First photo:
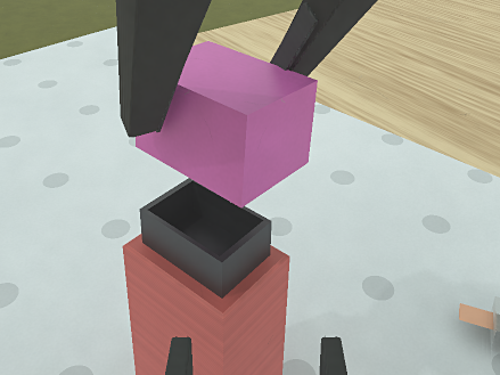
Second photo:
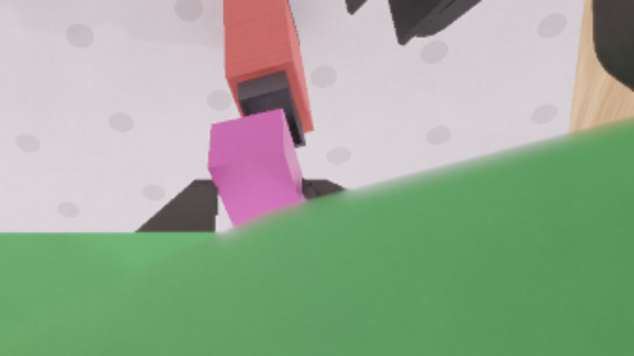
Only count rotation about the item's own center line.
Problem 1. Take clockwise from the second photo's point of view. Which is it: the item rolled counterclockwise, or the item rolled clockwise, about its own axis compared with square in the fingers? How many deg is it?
18 deg counterclockwise
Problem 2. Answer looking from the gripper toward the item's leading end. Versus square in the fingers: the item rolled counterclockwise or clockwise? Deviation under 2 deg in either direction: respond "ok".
Counterclockwise
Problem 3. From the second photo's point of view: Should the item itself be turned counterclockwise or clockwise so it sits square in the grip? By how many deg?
18 deg clockwise
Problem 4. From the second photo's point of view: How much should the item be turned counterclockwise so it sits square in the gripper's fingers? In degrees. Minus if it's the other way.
-18
